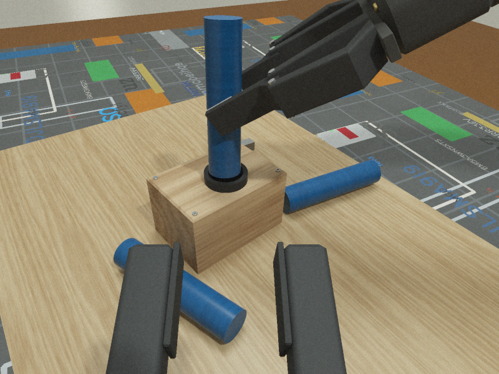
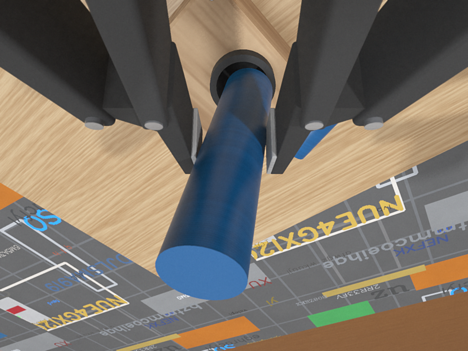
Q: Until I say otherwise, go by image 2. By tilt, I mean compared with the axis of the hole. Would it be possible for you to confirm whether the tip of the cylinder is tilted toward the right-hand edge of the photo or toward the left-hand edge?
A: It is tilted toward the right-hand edge.

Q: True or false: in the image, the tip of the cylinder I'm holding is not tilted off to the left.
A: True

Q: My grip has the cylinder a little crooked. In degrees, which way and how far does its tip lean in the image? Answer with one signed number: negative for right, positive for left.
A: -8°

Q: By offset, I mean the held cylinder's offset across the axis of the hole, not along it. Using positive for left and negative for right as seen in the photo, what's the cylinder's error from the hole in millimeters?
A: -3.1 mm
